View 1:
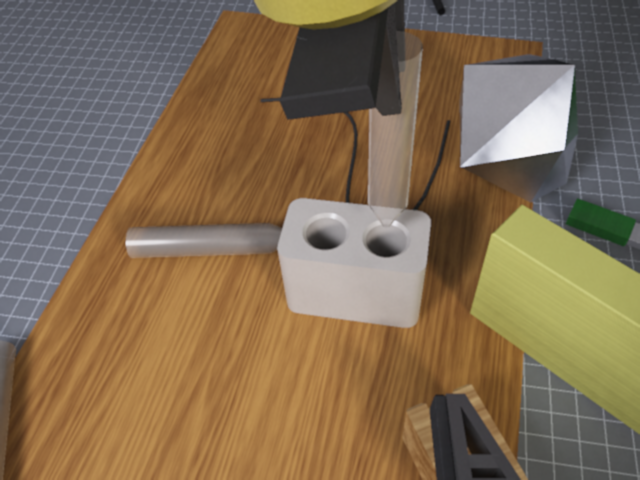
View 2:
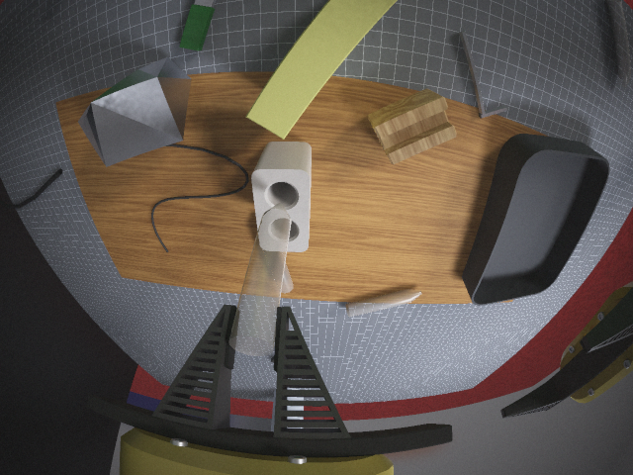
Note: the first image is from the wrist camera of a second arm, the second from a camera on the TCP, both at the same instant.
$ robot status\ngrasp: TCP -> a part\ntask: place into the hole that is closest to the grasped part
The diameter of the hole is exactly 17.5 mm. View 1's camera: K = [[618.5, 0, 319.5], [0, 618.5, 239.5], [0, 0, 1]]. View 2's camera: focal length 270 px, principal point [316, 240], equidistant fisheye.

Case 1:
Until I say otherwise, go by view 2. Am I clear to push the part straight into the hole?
Yes. It's lined up and straight, so push it straight in.

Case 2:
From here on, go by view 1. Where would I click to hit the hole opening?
[386, 238]

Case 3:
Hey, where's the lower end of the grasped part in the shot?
[386, 223]

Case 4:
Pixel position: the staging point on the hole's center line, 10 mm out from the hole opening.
[387, 223]

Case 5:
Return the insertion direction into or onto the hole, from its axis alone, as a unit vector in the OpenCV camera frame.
[0.05, 0.61, 0.79]

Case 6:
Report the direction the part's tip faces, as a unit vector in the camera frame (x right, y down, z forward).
[0.05, 0.62, 0.79]

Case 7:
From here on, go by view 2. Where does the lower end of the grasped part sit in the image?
[279, 205]

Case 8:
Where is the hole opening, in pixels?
[281, 196]

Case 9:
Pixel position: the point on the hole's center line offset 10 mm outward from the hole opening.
[279, 205]

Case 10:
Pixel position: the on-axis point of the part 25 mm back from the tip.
[273, 234]

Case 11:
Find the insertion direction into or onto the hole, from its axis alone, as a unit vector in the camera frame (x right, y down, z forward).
[0.01, -0.66, 0.75]

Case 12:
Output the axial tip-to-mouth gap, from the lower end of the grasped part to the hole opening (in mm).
9.7

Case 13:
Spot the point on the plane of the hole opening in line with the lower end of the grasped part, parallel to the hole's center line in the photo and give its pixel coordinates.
[281, 196]

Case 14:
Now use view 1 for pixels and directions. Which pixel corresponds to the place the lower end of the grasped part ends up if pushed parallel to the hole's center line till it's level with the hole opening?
[385, 238]
